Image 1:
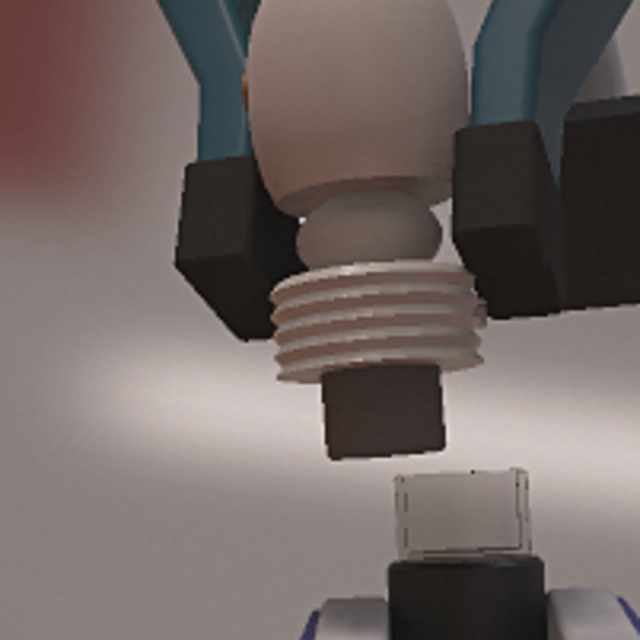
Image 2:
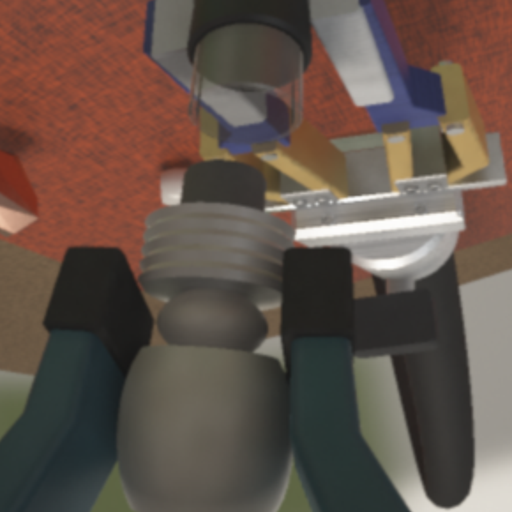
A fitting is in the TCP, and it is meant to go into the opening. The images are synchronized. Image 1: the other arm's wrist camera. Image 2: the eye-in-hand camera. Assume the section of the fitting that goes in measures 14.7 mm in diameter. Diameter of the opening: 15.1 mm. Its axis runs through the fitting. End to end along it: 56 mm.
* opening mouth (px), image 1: (460, 472)
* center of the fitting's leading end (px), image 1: (386, 455)
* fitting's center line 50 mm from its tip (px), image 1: (354, 49)
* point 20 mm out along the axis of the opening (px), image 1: (452, 321)
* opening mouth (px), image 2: (245, 117)
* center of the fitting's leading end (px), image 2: (225, 177)
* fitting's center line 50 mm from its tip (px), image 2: (203, 472)
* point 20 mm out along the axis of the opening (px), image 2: (238, 242)
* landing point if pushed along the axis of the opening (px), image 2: (226, 165)
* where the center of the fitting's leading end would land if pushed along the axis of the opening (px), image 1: (387, 474)

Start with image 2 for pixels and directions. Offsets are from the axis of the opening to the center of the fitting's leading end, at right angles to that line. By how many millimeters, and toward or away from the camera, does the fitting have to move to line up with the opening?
16.6 mm toward the camera.

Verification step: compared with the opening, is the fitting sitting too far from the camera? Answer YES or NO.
YES

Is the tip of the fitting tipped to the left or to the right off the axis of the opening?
right

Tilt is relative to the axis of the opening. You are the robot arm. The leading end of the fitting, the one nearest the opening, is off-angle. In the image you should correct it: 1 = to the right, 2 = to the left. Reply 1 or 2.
2
